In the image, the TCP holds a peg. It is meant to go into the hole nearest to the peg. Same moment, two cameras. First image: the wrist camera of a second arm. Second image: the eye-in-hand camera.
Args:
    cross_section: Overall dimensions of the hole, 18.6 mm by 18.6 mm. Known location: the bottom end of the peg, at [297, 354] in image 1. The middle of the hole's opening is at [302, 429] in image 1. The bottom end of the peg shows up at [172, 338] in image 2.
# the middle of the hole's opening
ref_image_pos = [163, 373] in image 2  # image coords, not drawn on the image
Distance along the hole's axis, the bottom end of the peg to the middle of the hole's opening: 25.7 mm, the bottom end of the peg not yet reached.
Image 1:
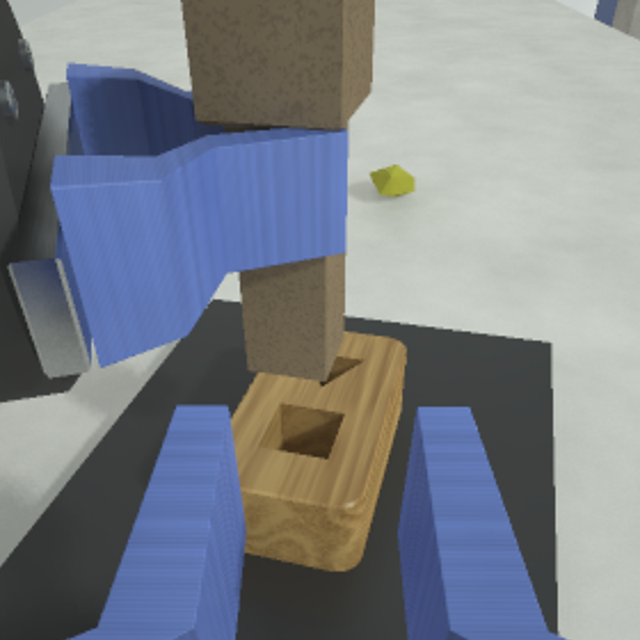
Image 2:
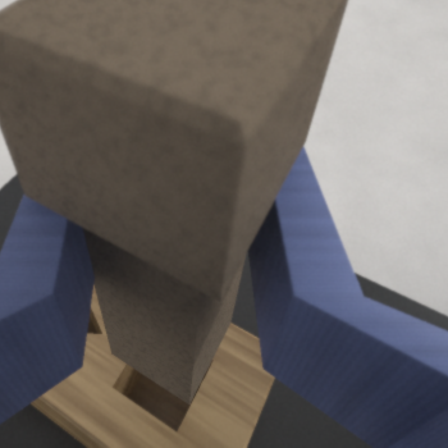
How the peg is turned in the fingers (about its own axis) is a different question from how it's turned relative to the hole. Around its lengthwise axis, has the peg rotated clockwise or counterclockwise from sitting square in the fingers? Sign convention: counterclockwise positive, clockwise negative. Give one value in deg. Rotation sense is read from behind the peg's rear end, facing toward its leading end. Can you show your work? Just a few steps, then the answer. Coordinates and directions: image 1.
Across its leading end, its midline runs from [260, 348] to [335, 359]
Square in the fingers, that would run from [259, 360] to [334, 348]
So it's rolled about 30° clockwise
So: -30
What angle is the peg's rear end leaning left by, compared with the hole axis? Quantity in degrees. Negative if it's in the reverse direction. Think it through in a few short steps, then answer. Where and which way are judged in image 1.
Leading end at [297, 354]
50 mm back along its center line: [289, 130]
If it were straight, that would be at [289, 130]
The difference has a component of 0.0 px left
At about 5.39 px/mm, that's 0.0 / 5.39 = 0.0 mm
Its rear end leans asin(0.0 / 50) = 0° that way
So: 0
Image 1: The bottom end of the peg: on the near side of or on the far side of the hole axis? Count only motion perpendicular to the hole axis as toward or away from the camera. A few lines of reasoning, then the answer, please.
Image 1: leading end at [297, 354], hole at [302, 429]
Image 2: leading end at [172, 338], hole at [163, 373]
Let g be the gap along the axis, d the offset away from image 1's camera, and s the offset to the right in image 1
s ≈ -0.7 mm
In image 1 it looks 17.8 mm out along the axis: 0.76 g + 0.65 d = 17.8
In image 2 it looks 2.1 mm across the axis (right is positive): -0.96 d + 0.28 s = 2.1
Solving: g = 25.5 mm, d = -2.4 mm
So: Near side
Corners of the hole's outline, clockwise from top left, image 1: [279, 403], [345, 413], [328, 459], [257, 446]
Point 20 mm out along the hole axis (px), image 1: [300, 367]
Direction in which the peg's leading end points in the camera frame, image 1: [0.01, 0.77, 0.63]
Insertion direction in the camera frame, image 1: [0.01, 0.77, 0.63]
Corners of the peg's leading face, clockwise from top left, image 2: [158, 282], [230, 323], [189, 404], [111, 354]
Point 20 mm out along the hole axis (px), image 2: [162, 342]
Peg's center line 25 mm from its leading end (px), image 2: [172, 280]
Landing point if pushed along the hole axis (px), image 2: [172, 378]
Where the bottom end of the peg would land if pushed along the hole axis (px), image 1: [300, 435]
